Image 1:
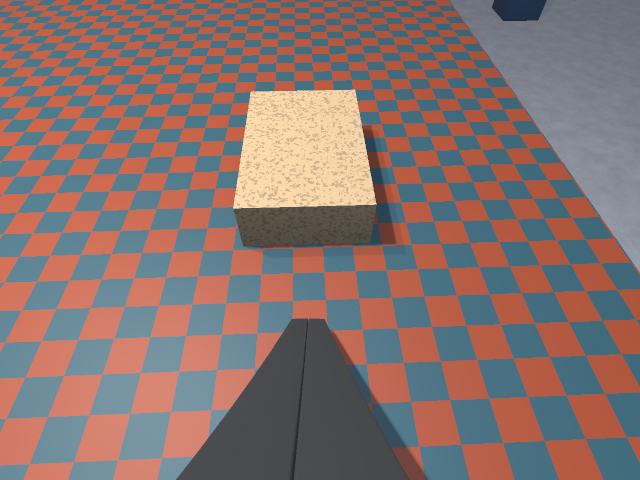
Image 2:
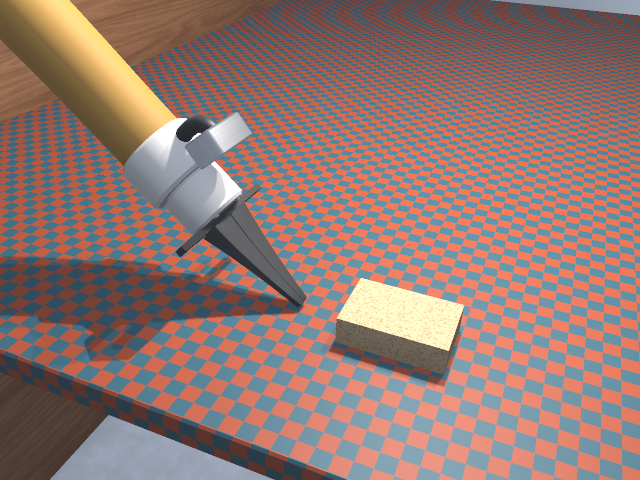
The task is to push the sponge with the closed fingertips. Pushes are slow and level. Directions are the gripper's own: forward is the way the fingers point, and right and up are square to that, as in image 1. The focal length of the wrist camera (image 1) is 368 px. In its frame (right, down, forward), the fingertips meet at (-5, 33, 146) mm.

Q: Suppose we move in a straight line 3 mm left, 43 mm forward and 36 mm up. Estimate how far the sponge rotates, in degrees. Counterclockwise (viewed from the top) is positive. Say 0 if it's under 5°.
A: 0

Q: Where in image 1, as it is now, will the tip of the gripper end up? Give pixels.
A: (305, 218)

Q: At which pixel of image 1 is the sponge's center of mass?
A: (304, 160)

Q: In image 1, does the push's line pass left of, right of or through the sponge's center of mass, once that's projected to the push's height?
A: Through it
